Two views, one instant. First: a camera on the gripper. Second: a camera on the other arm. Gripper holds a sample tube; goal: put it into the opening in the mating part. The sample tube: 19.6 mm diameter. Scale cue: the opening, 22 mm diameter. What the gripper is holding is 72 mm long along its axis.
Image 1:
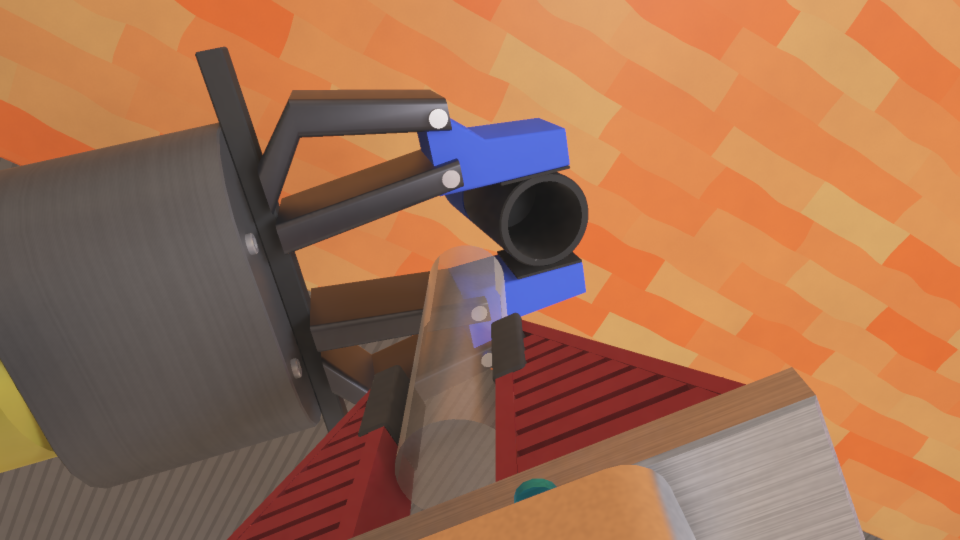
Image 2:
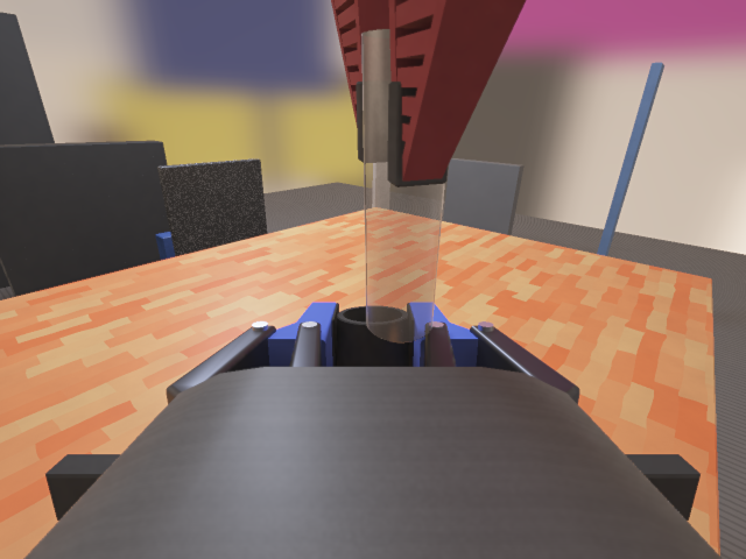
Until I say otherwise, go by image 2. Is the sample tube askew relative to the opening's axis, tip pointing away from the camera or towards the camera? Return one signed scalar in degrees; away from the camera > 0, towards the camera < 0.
19

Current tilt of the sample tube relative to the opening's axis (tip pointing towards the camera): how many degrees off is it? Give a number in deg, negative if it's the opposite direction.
-19

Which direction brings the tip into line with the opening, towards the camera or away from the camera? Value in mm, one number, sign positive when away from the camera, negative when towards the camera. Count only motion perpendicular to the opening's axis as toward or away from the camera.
25.5

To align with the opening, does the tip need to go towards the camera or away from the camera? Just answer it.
away

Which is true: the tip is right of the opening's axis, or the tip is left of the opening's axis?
right

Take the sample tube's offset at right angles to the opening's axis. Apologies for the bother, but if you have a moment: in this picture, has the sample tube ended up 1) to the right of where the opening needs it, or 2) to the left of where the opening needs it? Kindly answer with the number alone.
1

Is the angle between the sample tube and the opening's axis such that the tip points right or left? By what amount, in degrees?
left, 1°

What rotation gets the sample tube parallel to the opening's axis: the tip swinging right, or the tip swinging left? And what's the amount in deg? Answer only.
right, 1°
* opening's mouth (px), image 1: (545, 221)
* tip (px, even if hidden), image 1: (466, 278)
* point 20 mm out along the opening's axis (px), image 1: (579, 241)
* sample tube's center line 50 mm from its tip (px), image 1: (461, 388)
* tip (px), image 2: (399, 324)
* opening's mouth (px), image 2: (372, 313)
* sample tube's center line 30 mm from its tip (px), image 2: (402, 229)
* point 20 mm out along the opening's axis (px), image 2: (372, 259)
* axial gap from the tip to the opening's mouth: 3.6 mm
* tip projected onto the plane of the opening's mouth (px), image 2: (399, 336)
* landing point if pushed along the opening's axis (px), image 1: (462, 274)
